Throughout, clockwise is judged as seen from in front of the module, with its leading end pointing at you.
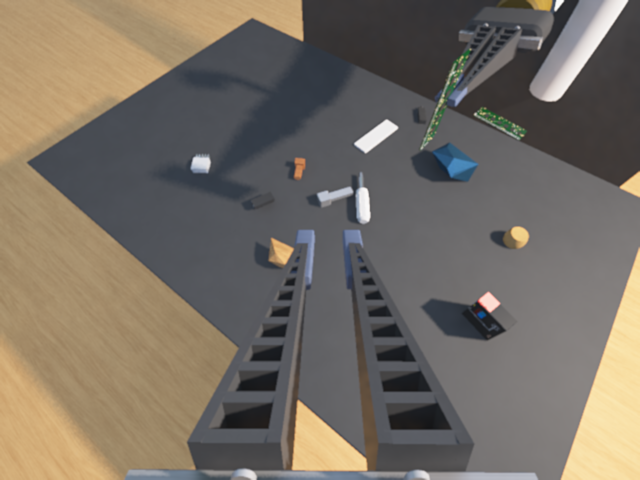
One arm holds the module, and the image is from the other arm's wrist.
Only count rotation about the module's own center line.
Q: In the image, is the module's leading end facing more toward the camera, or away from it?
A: toward
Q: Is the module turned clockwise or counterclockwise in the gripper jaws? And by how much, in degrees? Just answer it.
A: clockwise, 14 degrees
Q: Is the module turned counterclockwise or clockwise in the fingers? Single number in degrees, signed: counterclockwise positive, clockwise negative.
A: -14
